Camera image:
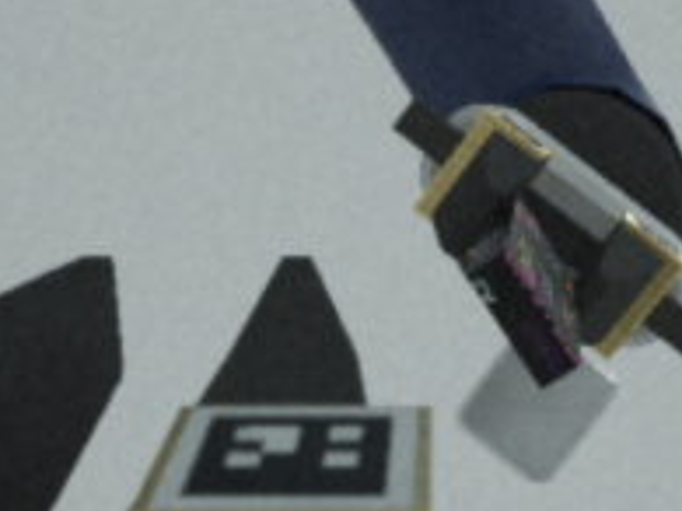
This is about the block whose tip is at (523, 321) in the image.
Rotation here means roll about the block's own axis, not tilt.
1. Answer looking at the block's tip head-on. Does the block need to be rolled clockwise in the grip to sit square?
no
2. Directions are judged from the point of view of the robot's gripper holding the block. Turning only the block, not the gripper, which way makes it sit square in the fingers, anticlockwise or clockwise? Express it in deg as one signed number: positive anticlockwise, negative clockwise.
-20
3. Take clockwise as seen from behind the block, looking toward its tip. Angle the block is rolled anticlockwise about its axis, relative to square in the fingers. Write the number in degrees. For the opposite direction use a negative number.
20
